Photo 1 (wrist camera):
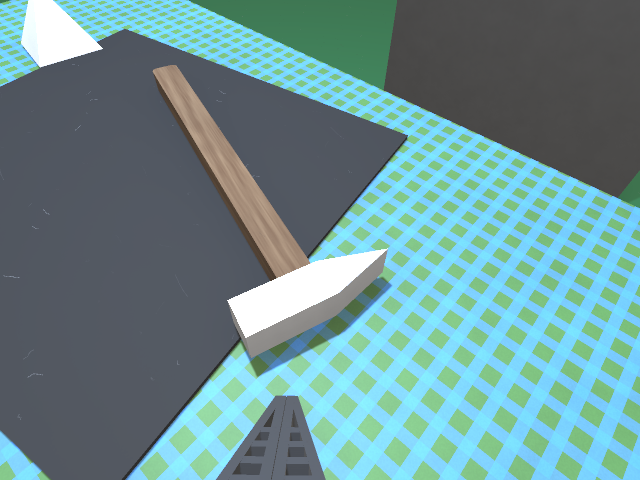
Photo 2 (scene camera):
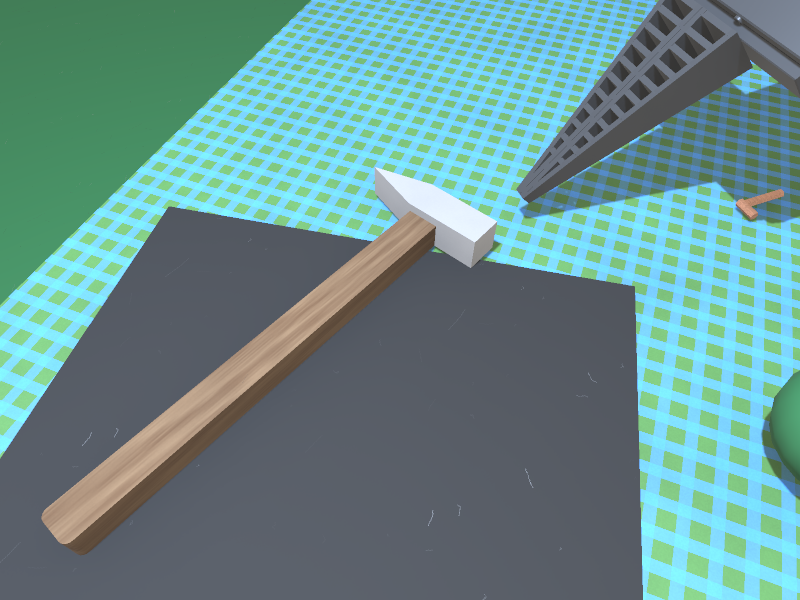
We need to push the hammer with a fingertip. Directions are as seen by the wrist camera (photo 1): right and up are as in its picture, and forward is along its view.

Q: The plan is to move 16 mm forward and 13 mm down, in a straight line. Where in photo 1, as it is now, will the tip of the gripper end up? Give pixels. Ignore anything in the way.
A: [288, 420]

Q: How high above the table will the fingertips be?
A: -5 mm

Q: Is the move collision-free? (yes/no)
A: no

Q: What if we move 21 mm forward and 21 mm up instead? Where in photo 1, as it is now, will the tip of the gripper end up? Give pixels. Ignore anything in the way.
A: [290, 337]

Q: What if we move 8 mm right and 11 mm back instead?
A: [306, 416]

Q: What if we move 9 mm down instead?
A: [286, 428]

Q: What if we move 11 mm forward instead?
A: [288, 393]
